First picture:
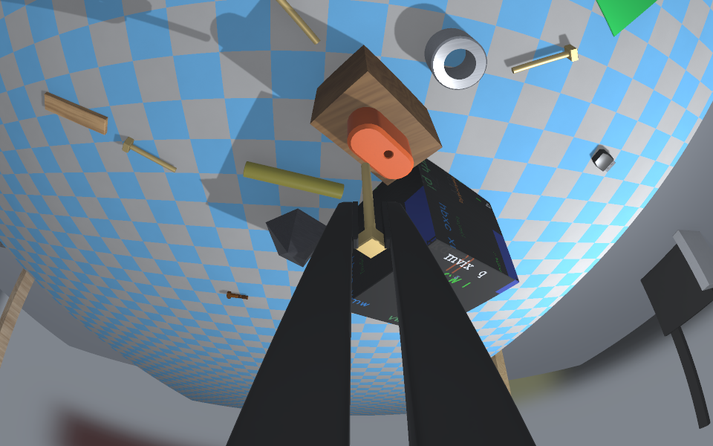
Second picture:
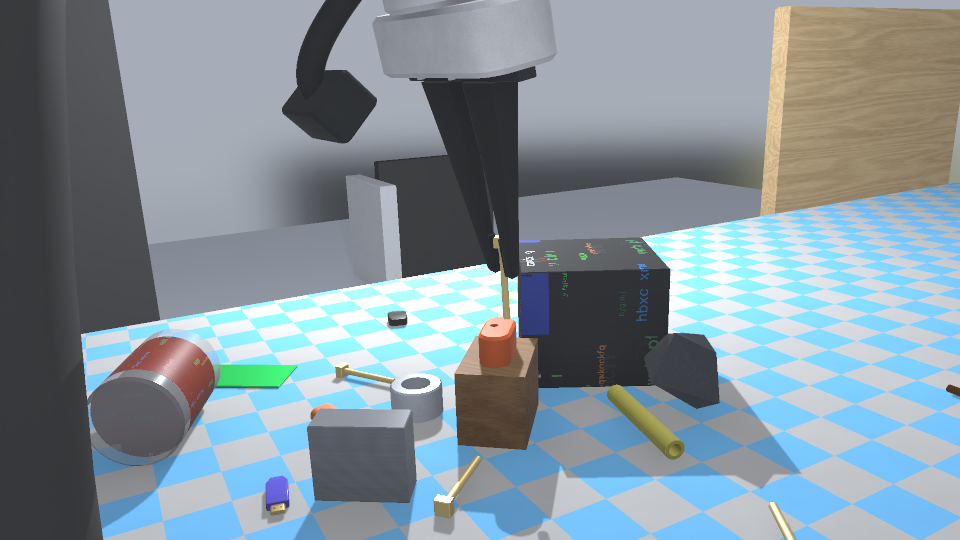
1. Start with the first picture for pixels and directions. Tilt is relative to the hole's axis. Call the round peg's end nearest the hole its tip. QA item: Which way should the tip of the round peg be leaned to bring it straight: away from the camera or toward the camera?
The tip should be leaned 2° toward the camera.

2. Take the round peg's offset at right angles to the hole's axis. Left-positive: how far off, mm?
13 mm

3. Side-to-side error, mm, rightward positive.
-13 mm

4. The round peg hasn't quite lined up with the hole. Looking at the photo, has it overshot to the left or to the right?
It has overshot to the left.
